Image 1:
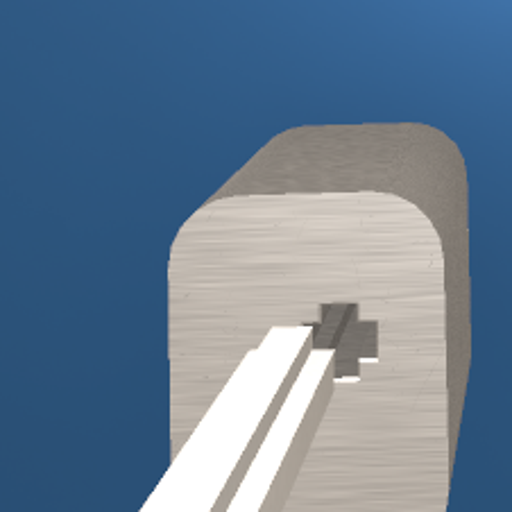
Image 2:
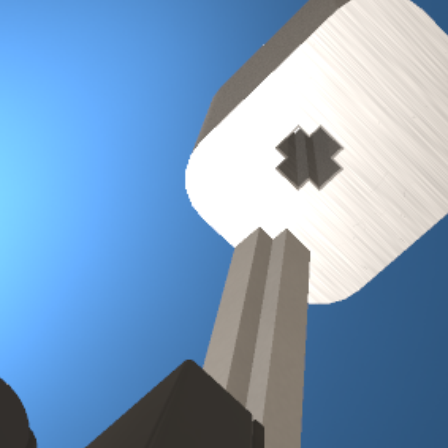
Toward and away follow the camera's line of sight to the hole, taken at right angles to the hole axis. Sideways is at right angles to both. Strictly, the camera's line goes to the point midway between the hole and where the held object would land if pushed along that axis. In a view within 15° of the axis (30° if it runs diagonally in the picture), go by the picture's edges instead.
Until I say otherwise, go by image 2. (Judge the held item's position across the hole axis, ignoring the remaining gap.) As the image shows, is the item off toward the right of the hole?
No

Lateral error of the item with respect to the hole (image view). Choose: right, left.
Left

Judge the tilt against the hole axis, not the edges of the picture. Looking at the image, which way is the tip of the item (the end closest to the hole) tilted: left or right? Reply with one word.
right

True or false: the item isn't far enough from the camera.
False
